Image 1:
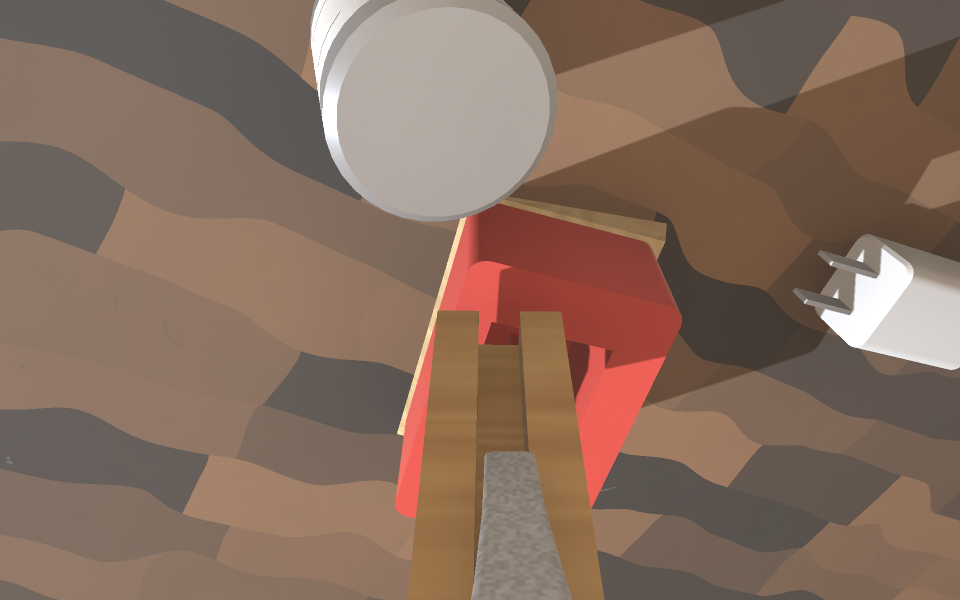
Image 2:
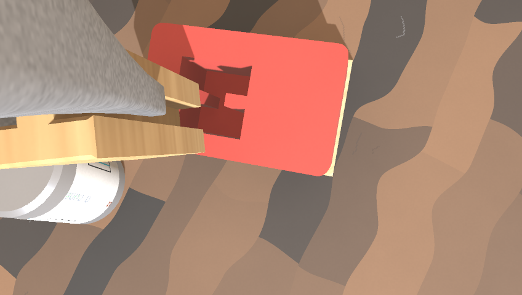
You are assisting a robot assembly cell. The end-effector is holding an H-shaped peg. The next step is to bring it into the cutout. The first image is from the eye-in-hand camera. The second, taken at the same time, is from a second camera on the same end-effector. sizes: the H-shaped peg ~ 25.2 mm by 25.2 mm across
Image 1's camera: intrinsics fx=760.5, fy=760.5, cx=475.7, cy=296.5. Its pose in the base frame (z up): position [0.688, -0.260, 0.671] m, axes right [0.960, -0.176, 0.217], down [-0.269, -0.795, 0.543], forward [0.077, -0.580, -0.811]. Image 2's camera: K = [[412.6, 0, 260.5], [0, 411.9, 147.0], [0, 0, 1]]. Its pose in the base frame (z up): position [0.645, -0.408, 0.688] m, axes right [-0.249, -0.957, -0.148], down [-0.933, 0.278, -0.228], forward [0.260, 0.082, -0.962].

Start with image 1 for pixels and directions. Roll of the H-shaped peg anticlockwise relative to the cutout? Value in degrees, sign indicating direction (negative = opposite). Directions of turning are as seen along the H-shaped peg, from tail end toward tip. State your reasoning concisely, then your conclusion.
Across its tip, its midline runs from [442, 357] to [553, 359]
Matched to the cutout, that would run from [444, 345] to [550, 370]
So it's rolled about 15° anticlockwise
Answer: 15

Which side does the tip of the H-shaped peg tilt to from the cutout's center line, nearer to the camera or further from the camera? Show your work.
If it were straight, the H-shaped peg would be seen about 35° from end-on
It's seen about 37° from end-on
Its tail end leans 37 - 35 = 2° further from the camera, so its tip points nearer to the camera
Answer: nearer

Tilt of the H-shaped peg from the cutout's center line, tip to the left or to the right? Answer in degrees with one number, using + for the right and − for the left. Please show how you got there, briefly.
Tip at [498, 358]
20 mm back along its center line: [499, 421]
If it were straight, that would be at [500, 418]
The difference has a component of 1.4 px to the left
At about 5.24 px/mm, that's 1.4 / 5.24 = 0.3 mm
Its tail end leans asin(0.3 / 20) = 1° that way, so its tip points to the right
Answer: 1

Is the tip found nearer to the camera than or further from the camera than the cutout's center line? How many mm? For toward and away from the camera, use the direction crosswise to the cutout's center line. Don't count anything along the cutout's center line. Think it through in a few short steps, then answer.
Image 1: tip at [498, 358], cutout at [533, 385]
Image 2: tip at [170, 122], cutout at [210, 97]
Let g be the gap along the axis, d the offset away from image 1's camera, and s the offset to the right in image 1
s ≈ -7.4 mm
In image 1 it looks -6.5 mm out along the axis: 0.6 g + 0.8 d + 0.03 s = -6.5
In image 2 it looks 10.6 mm out along the axis: 0.33 g - 0.79 d + 0.51 s = 10.6
Solving: g = 8.9 mm, d = -14.5 mm
Answer: nearer, 14.5 mm
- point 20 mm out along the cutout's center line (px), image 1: [539, 443]
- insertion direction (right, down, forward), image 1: [0.00, -0.50, 0.86]
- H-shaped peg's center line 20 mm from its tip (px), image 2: [146, 118]
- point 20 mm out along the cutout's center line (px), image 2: [192, 90]
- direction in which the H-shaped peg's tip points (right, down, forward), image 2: [0.16, 0.00, 0.99]
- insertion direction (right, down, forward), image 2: [0.19, 0.00, 0.98]
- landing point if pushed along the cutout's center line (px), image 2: [179, 123]
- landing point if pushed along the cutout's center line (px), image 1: [497, 335]

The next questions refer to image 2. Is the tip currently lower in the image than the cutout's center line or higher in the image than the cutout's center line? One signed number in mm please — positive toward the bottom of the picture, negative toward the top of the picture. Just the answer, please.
13.0

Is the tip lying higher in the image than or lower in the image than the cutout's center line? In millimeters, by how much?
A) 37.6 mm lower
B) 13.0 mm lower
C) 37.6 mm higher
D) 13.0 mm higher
B

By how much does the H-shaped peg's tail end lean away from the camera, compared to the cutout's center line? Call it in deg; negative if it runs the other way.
-2

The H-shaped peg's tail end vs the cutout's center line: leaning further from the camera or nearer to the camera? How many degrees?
nearer, 2 degrees
